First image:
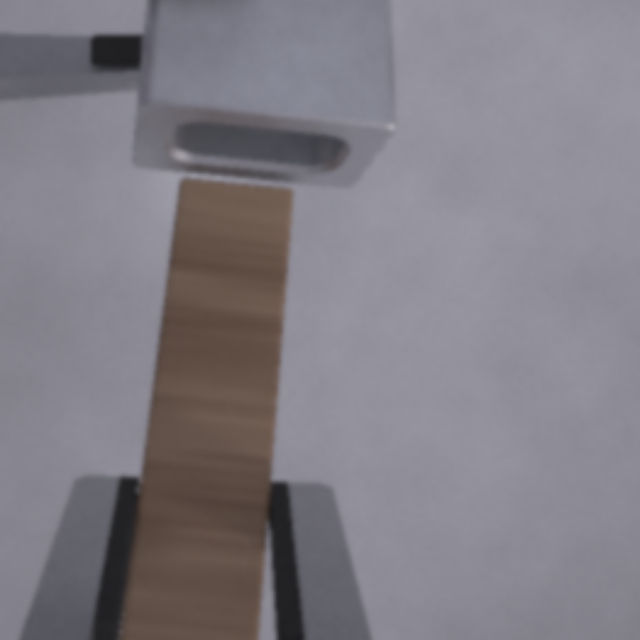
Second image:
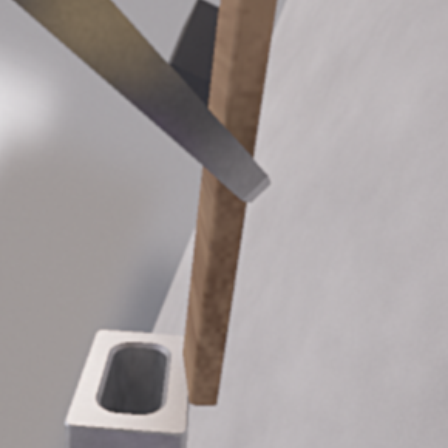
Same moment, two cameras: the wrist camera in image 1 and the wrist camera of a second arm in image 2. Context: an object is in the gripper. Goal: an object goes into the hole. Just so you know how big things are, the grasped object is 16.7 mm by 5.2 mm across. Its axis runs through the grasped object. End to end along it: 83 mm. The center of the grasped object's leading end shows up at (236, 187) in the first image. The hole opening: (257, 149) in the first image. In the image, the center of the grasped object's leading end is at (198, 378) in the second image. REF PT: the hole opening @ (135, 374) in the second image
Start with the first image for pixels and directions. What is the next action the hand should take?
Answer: Tilt the object's rear end 4° to the right and 2° nearer to the camera, pivoting on its tip. Twist it 7° clockwise, as seen from its rear end. Move the object 2.7 mm to the right and 11.9 mm nearer to the camera. Then slide it straight in.
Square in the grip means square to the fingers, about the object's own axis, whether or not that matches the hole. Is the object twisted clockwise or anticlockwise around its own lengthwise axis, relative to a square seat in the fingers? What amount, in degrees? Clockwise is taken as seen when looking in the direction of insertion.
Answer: 0°
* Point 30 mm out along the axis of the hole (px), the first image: (250, 374)
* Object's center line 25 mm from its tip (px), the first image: (218, 358)
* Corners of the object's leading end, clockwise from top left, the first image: (182, 176), (291, 188), (288, 197), (183, 186)
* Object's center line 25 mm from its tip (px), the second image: (213, 261)
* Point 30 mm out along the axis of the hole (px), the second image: (137, 229)
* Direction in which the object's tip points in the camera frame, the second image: [-0.05, 0.89, 0.44]
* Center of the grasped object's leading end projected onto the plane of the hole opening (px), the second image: (198, 381)
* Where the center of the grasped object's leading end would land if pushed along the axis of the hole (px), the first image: (236, 183)
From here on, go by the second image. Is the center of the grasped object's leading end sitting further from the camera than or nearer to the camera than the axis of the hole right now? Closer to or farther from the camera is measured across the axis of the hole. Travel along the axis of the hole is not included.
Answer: Nearer
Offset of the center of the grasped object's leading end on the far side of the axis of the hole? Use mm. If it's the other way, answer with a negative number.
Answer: -1.4
